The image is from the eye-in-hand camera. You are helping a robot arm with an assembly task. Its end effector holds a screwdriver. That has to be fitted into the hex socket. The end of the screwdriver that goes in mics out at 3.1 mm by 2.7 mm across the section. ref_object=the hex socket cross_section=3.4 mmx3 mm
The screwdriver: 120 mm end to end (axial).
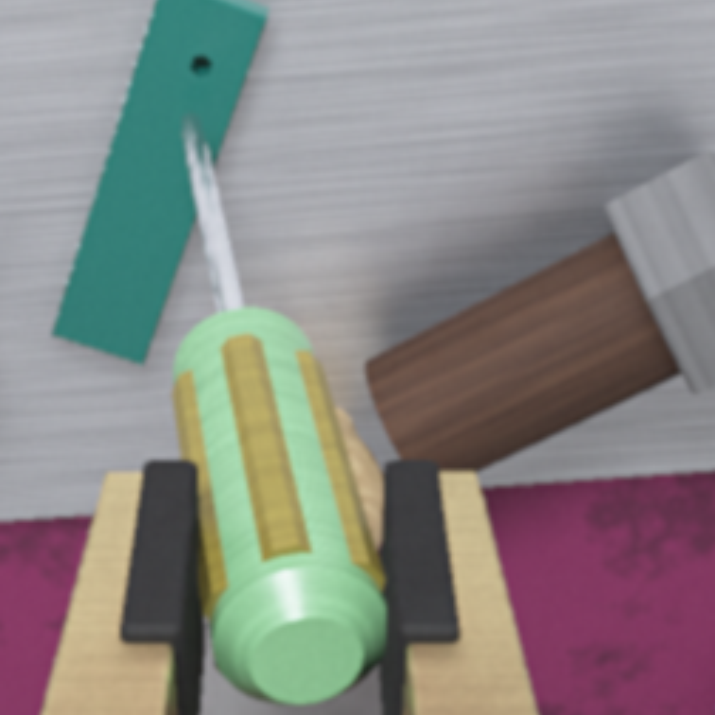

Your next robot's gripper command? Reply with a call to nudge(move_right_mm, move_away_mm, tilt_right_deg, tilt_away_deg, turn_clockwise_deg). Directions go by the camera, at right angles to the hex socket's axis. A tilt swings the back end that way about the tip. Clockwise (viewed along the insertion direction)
nudge(0.3, -6.1, -8, -1, 21)

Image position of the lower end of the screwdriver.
(190, 121)

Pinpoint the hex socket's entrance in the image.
(201, 65)

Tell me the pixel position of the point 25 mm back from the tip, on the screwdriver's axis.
(206, 195)

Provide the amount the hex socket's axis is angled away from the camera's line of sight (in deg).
18.4

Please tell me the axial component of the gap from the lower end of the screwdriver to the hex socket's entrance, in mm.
6.8

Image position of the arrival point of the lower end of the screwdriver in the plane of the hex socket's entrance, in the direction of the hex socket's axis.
(192, 105)

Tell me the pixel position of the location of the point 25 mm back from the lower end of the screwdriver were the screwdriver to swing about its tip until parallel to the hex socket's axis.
(180, 189)

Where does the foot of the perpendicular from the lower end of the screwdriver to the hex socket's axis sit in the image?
(198, 81)
